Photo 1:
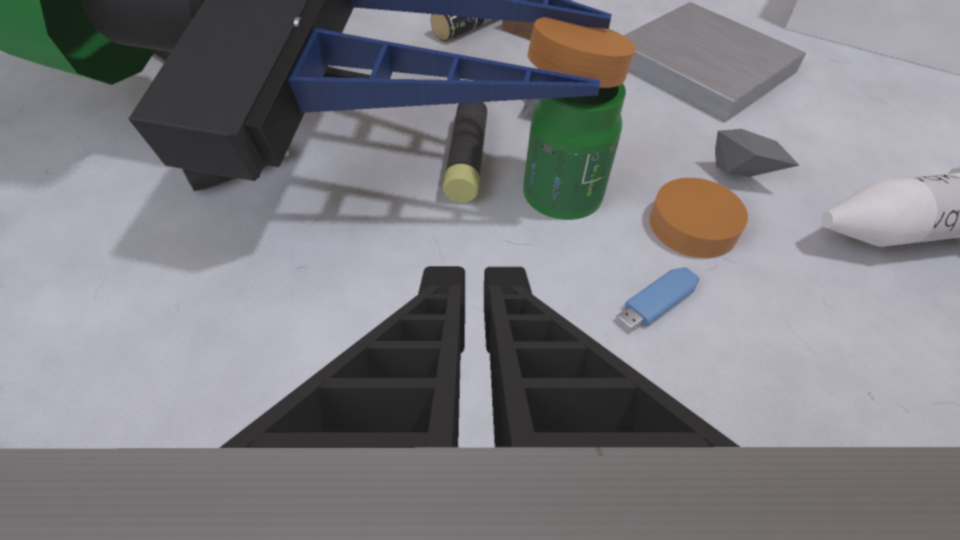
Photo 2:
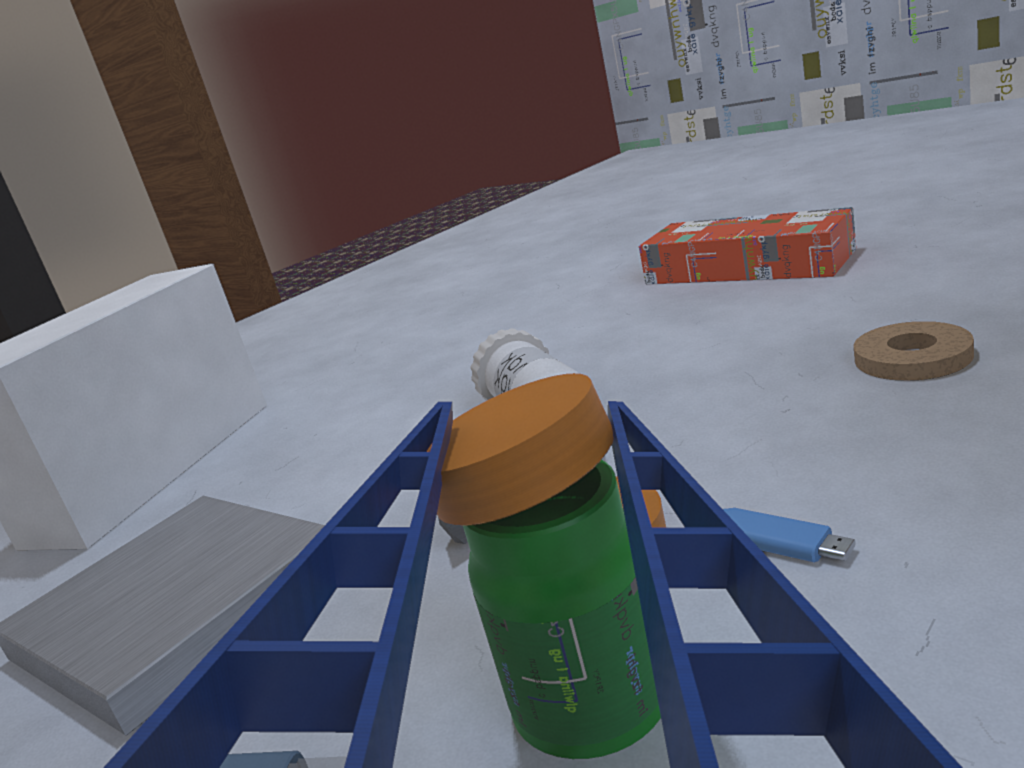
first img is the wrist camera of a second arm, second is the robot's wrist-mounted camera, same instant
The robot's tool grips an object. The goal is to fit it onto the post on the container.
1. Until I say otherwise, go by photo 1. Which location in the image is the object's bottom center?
(576, 66)
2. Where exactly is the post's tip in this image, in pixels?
(583, 84)
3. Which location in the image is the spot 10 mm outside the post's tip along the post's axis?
(588, 61)
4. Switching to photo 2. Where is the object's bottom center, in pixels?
(524, 470)
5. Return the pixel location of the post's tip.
(536, 489)
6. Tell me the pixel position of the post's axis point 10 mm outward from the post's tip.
(525, 447)
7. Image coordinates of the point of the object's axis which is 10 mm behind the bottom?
(503, 427)
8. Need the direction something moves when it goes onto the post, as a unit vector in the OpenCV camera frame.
[0.23, 0.90, 0.36]
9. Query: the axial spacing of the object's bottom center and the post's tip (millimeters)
7.0 mm
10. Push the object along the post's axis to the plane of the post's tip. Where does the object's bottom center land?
(532, 500)
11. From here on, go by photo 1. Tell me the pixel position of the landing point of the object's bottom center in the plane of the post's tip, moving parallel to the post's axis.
(573, 82)
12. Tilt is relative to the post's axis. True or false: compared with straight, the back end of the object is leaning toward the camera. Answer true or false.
false
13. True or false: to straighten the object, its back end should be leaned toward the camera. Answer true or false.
true
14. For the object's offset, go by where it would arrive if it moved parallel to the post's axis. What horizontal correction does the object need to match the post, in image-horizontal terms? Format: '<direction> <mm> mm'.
right 4.2 mm
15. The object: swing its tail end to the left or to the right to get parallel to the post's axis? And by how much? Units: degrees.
left, 6 degrees
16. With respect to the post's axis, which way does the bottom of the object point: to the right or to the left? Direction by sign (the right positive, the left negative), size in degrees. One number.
-6
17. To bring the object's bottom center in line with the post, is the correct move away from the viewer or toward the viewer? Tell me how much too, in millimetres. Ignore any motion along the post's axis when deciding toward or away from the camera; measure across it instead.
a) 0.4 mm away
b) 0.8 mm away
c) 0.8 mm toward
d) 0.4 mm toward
c
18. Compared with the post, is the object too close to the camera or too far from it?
Too far
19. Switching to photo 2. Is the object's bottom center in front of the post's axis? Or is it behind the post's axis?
in front
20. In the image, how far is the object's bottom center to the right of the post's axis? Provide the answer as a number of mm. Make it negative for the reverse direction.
-1.3
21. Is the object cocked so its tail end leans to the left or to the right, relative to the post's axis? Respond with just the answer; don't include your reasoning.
left
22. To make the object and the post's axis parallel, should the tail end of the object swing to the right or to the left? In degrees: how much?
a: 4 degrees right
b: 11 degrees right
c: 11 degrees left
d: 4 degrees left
b
